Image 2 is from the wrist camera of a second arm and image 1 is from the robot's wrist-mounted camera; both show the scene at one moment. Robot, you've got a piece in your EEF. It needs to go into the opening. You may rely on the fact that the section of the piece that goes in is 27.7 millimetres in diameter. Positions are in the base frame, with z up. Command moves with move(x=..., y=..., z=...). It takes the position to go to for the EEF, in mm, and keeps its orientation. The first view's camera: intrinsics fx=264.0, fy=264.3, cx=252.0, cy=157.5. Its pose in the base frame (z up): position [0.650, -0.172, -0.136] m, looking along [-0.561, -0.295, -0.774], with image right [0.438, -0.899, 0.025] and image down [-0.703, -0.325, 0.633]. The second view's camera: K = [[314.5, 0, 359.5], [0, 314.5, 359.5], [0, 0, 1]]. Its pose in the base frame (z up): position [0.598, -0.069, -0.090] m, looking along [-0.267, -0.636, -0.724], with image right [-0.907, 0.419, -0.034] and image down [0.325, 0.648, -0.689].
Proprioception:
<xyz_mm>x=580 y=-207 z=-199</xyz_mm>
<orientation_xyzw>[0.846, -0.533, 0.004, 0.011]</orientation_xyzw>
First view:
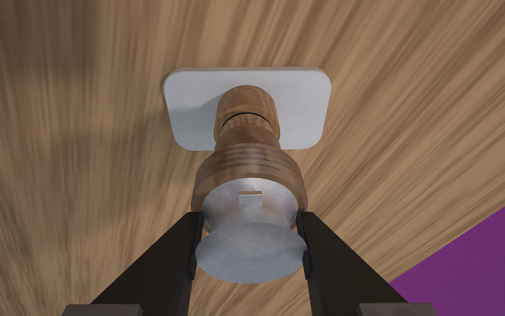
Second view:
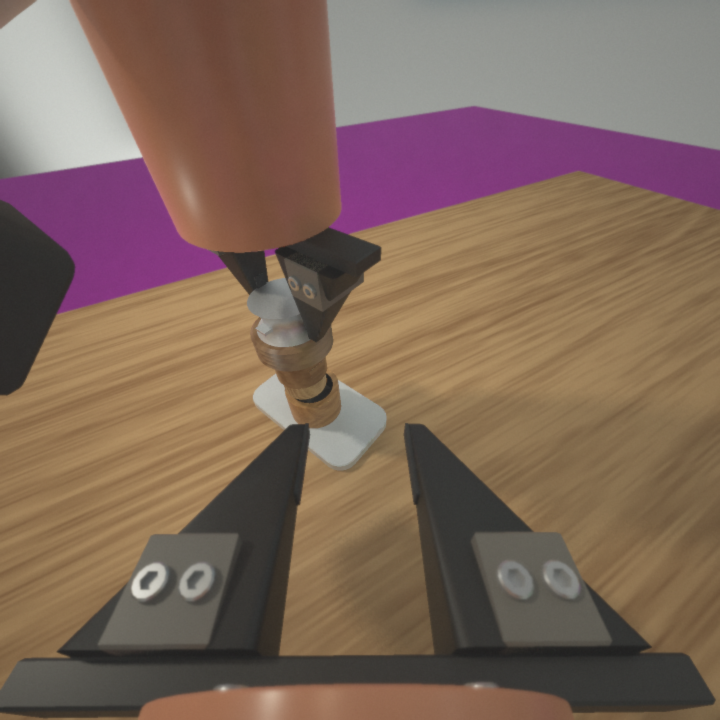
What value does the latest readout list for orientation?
[0.846, -0.533, 0.004, 0.011]
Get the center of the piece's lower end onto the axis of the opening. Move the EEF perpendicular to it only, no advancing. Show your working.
Now at x=580 y=-207 z=-199
Move by x=-4 y=-2 z=0
x: 580 - 4 = 576
y: -207 - 2 = -209
z: -199 + 0 = -199
Answer: move(x=576, y=-209, z=-199)
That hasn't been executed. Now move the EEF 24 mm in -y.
move(x=580, y=-231, z=-199)
